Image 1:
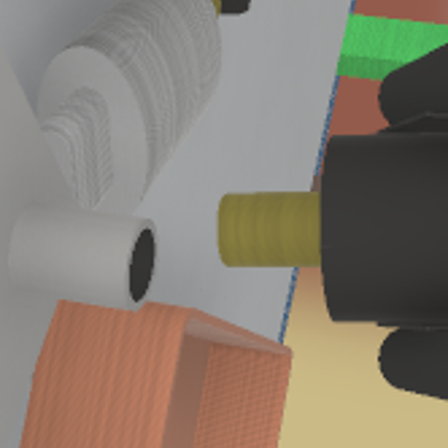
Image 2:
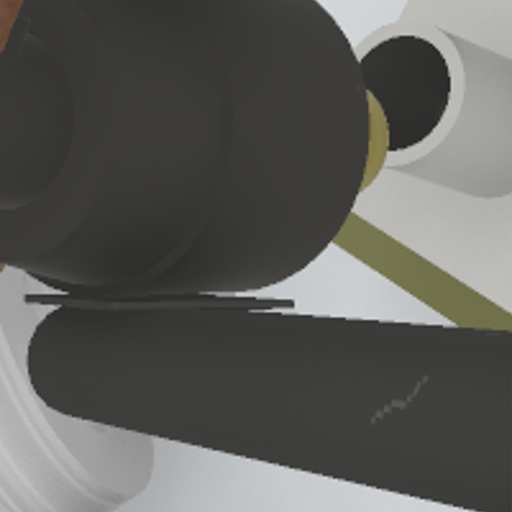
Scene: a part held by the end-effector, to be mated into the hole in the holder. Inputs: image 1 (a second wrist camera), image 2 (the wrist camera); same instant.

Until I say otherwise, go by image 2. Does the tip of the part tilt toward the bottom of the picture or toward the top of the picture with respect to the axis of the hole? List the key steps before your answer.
Tip at (338, 139)
30 mm back along its center line: (126, 127)
If it were straight, that would be at (125, 69)
The difference has a component of 53.7 px toward the bottom of the picture
At about 12.7 px/mm, that's 53.7 / 12.7 = 4.2 mm
Its rear end leans asin(4.2 / 30) = 8° that way, so its tip points toward the top of the picture
So: Up
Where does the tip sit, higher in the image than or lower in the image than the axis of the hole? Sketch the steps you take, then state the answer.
Tip at (338, 139), hole at (397, 93)
Gap along the axis ≈ 12.5 mm
Pushed straight in, it lands at (412, 164)
Its miss has a component of 62.5 px toward the bottom of the picture
Scale that way ≈ 10.67 px/mm
Offset = 62.5 / 10.67 = 5.9 mm
So: Lower
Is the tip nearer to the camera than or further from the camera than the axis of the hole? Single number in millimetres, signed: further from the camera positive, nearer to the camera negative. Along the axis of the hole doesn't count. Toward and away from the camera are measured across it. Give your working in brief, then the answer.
Image 2: tip at (338, 139), hole at (397, 93)
Image 1: tip at (225, 230), hole at (142, 265)
Let g be the gap along the axis, d the offset away from image 2's camera, and s the offset downward in image 2
s ≈ 5.9 mm
In image 2 it looks 3.2 mm out along the axis: 0.56 g + 0.83 d - 0.02 s = 3.2
In image 1 it looks 11.1 mm out along the axis: 0.95 g + 0.29 d + 0.09 s = 11.1
Solving: g = 12.5 mm, d = -4.4 mm
So: -4.4
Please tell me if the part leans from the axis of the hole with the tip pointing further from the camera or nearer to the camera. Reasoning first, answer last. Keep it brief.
Tip at (338, 139)
30 mm back along its center line: (126, 127)
If it were straight, that would be at (125, 69)
The difference has a component of 17.7 px nearer to the camera
At about 9.5 px/mm, that's 17.7 / 9.5 = 1.9 mm
Its rear end leans asin(1.9 / 30) = 4° that way, so its tip points further from the camera
So: Further
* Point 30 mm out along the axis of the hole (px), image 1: (337, 296)
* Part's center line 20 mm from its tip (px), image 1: (361, 228)
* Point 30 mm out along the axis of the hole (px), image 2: (206, 21)
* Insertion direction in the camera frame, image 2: [0.72, 0.15, 0.68]
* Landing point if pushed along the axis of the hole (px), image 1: (144, 218)
